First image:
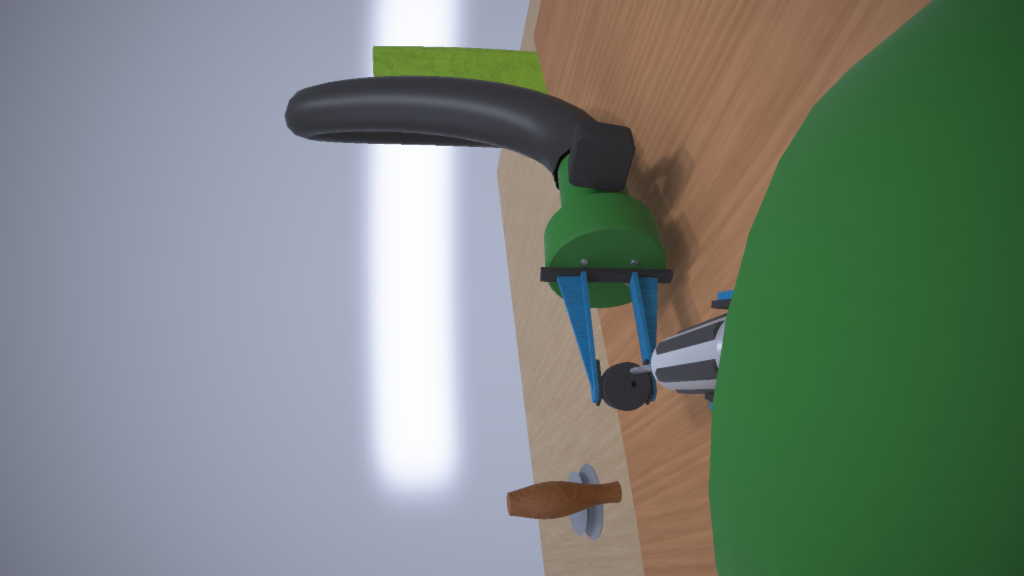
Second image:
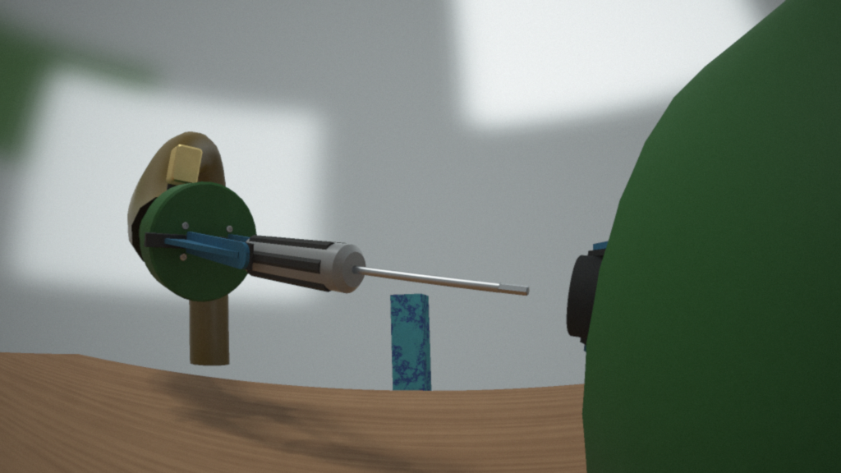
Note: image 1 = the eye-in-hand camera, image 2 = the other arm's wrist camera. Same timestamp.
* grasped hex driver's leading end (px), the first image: (632, 370)
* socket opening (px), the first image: (634, 384)
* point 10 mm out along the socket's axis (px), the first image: (638, 383)
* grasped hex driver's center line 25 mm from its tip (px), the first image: (644, 368)
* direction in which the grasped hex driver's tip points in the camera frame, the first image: [0.01, 0.20, 0.98]
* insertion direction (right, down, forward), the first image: [0.03, 0.19, 0.98]
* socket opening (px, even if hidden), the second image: (573, 307)
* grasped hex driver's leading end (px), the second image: (528, 291)
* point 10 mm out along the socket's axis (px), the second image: (545, 303)
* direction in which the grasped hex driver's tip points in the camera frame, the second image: [0.85, 0.06, -0.53]
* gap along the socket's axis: 14.5 mm
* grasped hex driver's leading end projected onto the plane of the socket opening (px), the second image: (570, 296)
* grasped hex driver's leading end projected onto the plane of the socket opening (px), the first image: (627, 371)

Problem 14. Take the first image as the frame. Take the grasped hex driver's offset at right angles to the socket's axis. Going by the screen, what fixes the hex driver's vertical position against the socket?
Bring it lower

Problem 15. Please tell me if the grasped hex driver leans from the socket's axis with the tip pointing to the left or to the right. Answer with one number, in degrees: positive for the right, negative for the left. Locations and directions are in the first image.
-1

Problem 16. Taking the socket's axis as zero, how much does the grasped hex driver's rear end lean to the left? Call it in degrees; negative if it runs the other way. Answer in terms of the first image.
-1

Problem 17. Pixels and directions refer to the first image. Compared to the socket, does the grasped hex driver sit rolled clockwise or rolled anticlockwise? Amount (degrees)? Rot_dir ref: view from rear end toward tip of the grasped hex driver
Can't tell exactly from this view: somewhere between 16 degrees anticlockwise and 55 degrees anticlockwise. I'd look again from closer, or from another side.
